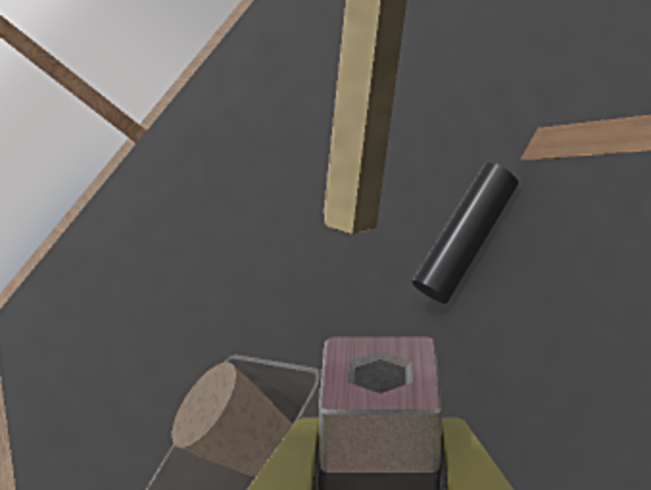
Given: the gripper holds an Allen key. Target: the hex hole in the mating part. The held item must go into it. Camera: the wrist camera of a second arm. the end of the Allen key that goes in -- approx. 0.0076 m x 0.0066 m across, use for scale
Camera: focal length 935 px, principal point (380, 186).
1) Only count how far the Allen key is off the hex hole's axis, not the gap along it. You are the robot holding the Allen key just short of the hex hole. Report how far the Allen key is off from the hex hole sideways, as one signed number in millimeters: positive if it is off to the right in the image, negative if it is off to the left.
-4.0 mm

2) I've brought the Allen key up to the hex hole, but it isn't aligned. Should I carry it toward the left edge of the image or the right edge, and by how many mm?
The right edge, 4.0 mm

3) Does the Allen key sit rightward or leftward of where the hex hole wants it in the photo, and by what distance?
Leftward, 4.0 mm

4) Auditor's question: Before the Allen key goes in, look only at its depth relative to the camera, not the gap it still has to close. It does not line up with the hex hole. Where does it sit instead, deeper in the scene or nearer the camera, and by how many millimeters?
Deeper in the scene, 0.7 mm

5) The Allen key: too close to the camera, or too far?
Too far

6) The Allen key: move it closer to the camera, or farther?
Closer

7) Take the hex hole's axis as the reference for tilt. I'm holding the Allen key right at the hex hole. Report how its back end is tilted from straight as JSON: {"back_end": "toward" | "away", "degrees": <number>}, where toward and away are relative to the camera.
{"back_end": "toward", "degrees": 2}

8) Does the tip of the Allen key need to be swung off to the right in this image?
Yes.

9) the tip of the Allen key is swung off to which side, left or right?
left

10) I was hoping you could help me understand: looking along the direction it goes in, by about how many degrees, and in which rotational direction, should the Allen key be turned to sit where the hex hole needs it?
6° clockwise

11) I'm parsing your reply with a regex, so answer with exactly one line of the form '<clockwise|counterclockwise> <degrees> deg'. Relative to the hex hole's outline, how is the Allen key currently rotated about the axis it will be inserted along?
counterclockwise 6 deg

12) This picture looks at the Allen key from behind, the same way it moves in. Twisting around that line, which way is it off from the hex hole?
Counterclockwise.
